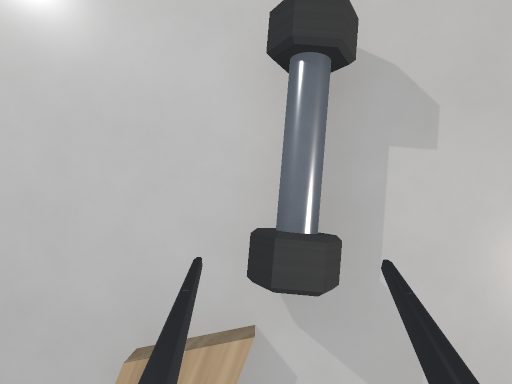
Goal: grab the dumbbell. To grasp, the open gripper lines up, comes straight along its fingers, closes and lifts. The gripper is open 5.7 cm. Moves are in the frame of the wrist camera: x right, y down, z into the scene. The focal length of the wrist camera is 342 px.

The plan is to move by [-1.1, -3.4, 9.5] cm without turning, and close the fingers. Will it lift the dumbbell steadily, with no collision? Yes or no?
No

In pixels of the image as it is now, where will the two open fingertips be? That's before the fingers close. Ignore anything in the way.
[208, 172] and [304, 173]

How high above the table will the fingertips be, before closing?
1.8 cm
